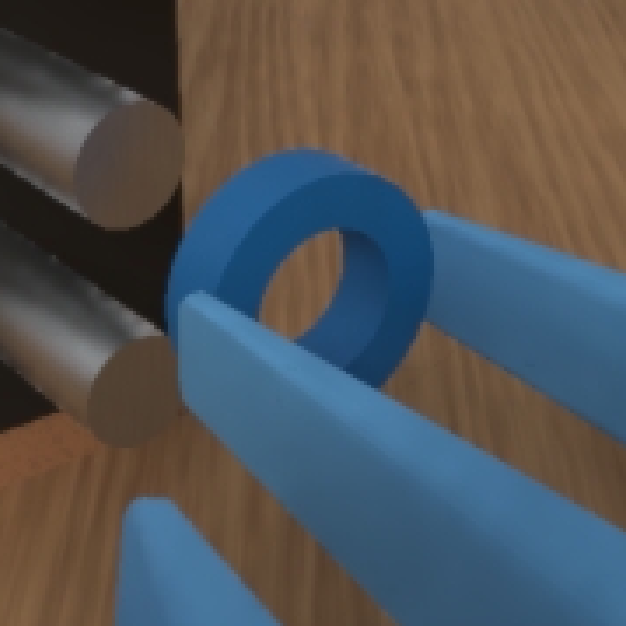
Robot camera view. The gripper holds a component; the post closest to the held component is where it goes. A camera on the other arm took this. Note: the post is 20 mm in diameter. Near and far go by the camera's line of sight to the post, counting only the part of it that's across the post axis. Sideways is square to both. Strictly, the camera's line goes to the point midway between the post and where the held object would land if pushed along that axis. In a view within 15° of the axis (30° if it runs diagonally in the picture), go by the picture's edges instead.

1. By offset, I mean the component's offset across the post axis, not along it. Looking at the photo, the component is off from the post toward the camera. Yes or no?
No
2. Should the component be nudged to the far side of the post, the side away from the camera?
No
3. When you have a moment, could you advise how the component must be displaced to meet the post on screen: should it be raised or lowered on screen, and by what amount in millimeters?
Raised, 3 mm
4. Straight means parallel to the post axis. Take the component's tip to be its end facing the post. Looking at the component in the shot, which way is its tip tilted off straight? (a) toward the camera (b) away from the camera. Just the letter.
b
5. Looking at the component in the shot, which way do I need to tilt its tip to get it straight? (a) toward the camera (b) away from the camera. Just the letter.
a
